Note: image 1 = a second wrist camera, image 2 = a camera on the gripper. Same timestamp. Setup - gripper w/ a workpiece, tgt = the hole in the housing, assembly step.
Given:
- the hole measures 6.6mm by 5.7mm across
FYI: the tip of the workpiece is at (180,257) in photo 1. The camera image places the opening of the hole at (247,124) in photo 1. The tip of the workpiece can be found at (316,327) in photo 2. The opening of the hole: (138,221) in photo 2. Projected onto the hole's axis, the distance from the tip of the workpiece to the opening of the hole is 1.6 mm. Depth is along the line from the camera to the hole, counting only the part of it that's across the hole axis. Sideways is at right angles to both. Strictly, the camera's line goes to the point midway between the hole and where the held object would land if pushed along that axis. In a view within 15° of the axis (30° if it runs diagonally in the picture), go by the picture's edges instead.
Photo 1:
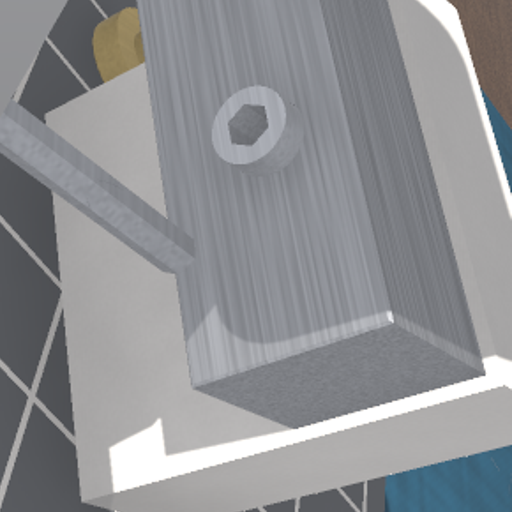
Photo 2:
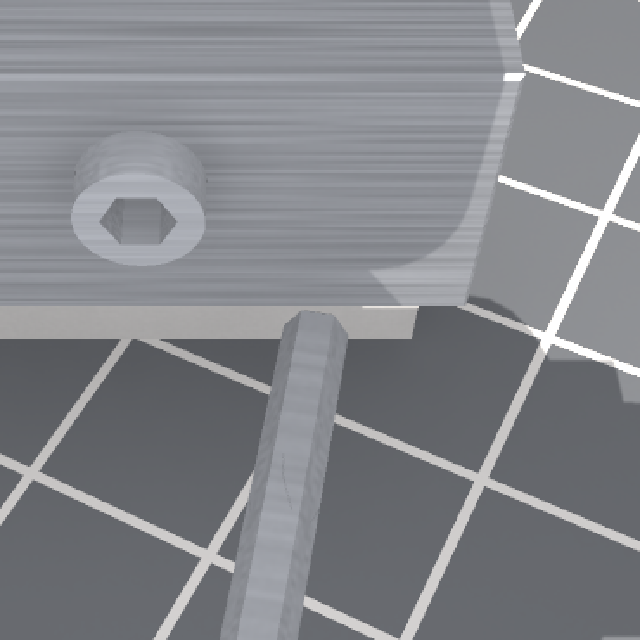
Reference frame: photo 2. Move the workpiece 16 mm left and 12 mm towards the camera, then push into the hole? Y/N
No. Swing the workpiece's back end 11° right, pivoting on its tip. Then make that move, and push it straight in.
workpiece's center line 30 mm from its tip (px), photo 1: (30,144)
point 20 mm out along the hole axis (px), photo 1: (161,66)
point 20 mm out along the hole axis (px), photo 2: (127,419)
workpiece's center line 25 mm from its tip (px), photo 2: (271,569)
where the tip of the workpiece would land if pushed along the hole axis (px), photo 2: (315,313)
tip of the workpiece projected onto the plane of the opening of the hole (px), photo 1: (186,260)
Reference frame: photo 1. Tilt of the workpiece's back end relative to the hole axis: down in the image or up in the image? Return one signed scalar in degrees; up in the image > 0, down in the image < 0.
+7
